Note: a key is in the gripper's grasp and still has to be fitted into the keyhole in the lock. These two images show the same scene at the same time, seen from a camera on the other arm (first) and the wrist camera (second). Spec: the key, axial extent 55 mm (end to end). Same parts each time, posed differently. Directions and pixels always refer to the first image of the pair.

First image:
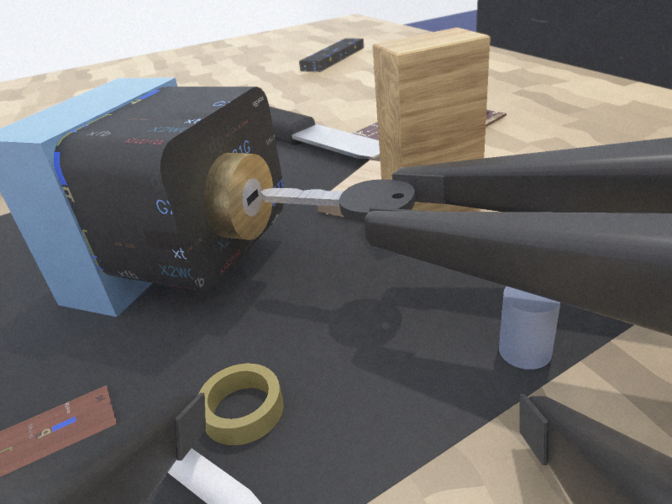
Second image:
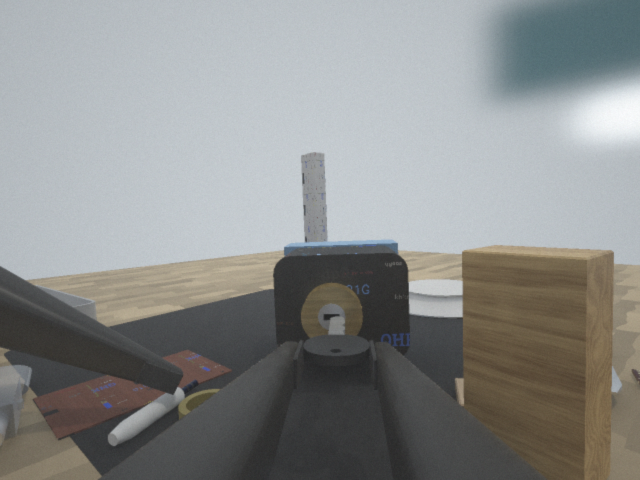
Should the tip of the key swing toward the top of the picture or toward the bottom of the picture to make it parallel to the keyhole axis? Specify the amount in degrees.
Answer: 2° up
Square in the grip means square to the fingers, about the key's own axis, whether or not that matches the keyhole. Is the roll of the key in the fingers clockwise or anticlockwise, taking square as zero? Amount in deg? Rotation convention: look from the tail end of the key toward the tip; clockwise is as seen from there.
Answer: 0°
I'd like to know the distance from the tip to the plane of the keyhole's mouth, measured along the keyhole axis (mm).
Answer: 2.3

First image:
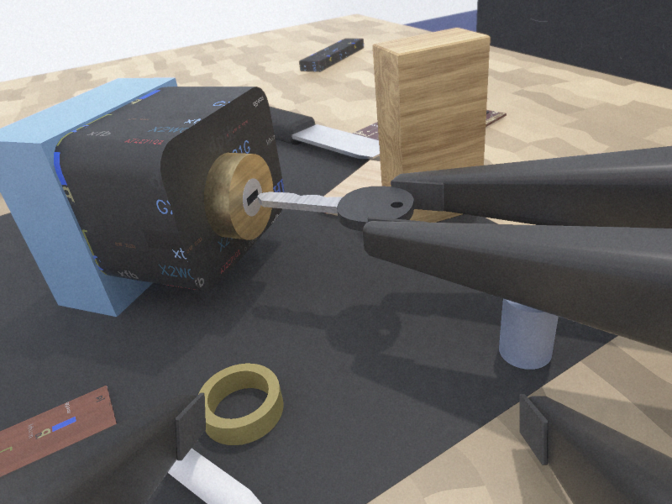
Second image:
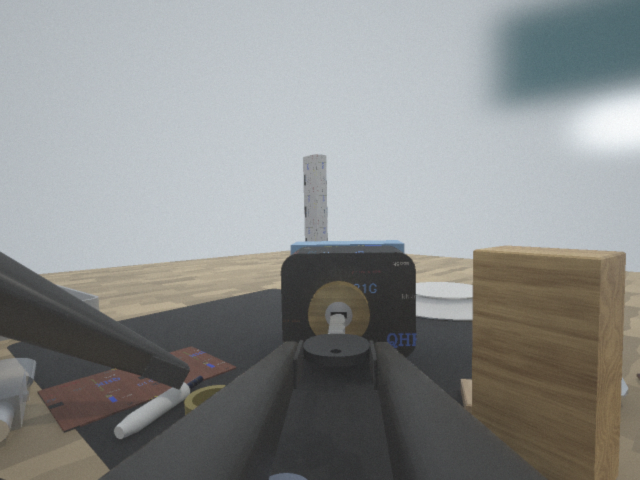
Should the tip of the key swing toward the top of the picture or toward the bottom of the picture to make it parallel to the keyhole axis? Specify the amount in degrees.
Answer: 0°
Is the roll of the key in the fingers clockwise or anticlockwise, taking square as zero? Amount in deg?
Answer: 0°
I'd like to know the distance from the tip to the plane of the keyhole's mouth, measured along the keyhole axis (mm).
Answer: 2.7
